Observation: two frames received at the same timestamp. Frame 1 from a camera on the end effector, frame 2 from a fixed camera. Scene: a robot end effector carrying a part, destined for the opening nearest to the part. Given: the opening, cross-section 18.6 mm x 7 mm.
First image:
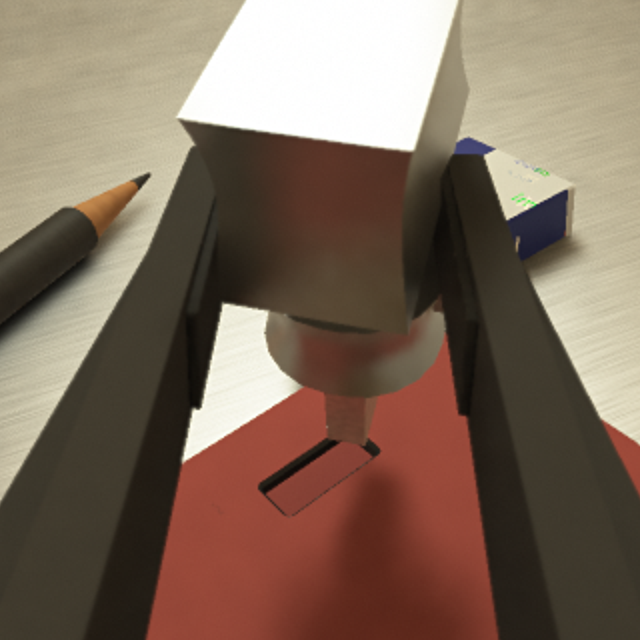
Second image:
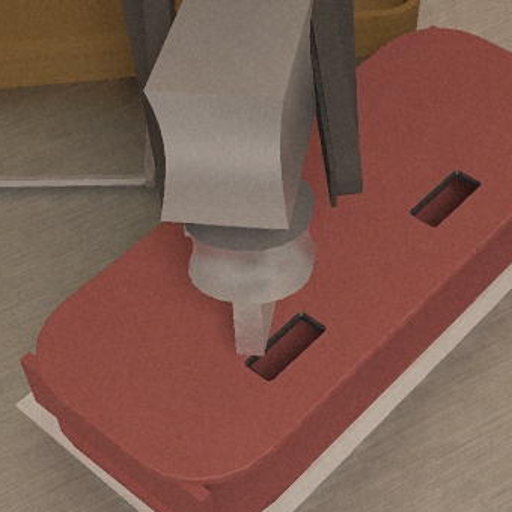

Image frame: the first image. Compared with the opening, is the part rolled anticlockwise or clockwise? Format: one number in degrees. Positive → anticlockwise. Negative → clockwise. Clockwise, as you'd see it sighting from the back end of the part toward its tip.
34

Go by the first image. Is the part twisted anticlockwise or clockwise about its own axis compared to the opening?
anticlockwise

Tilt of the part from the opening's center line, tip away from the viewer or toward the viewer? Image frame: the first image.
away

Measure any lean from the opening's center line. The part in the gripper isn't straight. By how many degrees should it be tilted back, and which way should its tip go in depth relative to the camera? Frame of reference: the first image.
10°, tip toward the camera

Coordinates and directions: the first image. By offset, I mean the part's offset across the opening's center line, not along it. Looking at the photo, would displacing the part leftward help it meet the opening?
Yes

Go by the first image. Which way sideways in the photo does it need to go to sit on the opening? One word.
left

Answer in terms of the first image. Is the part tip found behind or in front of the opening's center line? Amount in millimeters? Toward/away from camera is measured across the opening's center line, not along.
behind, 3.6 mm

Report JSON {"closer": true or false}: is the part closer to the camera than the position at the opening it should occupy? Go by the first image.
{"closer": false}

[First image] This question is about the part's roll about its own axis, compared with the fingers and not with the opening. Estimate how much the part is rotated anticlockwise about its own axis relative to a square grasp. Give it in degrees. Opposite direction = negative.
-13

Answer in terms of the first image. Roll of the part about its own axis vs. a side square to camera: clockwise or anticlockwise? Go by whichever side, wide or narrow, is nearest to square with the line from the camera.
clockwise

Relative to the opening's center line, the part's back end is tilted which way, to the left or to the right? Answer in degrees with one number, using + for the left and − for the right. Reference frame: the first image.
2

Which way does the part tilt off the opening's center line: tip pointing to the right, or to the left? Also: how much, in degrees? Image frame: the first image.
right, 2 degrees
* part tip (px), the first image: (359, 397)
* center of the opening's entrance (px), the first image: (320, 468)
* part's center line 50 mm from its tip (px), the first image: (353, 152)
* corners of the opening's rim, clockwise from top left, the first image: (260, 486), (349, 426), (378, 450), (289, 514)
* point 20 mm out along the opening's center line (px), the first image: (320, 374)
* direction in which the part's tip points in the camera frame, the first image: [0.02, 0.77, 0.64]
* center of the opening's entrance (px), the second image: (285, 345)
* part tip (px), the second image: (257, 328)
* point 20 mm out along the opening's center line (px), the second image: (281, 288)
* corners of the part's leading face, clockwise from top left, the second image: (250, 302), (275, 304), (263, 356), (237, 354)
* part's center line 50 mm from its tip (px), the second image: (244, 130)
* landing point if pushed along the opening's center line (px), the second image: (260, 361)
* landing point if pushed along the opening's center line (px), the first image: (358, 450)

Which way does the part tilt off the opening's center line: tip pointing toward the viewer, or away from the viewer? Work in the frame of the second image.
toward

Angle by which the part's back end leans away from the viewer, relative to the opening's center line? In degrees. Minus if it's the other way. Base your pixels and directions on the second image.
10
